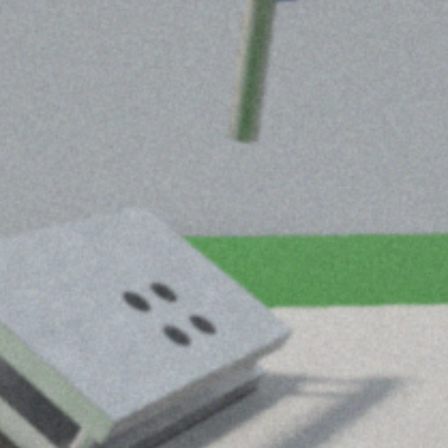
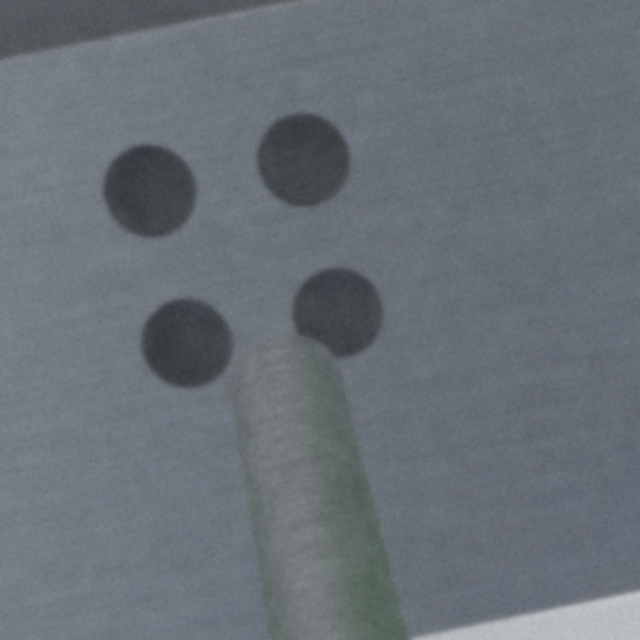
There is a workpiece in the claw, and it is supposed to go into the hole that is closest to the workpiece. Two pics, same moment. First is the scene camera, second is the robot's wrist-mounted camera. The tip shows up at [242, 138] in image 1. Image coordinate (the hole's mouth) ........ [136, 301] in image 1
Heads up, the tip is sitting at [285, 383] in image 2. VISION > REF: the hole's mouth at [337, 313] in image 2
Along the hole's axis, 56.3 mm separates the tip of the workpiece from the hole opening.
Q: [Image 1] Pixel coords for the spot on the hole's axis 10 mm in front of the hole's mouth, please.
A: [152, 274]
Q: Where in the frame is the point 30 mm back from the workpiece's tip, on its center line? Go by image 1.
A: [258, 16]
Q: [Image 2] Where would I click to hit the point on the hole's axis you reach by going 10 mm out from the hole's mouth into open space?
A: [332, 327]
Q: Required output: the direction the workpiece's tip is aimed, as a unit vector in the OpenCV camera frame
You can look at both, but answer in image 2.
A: [-0.22, -0.55, 0.80]
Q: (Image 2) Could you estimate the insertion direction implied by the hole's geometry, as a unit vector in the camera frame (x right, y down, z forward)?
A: [-0.06, -0.23, 0.97]
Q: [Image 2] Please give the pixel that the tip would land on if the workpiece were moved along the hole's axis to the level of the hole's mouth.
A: [329, 288]
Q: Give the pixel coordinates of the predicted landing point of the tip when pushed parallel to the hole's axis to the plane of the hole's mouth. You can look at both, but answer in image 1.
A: [144, 307]
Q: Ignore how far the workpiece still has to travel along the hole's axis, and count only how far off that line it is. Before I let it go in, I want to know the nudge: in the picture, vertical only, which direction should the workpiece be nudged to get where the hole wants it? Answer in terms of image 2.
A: Down
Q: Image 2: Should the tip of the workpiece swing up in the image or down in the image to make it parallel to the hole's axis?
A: down
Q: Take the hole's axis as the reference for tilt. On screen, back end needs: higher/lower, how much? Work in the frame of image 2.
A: Higher, 21°
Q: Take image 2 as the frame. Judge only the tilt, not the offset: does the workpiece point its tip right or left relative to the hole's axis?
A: left
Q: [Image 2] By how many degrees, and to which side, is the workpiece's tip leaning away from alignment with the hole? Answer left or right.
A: 10 degrees, left
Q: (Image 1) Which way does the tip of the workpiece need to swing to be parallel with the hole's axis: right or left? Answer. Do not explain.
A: left
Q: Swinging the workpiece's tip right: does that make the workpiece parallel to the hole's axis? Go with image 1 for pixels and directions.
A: no
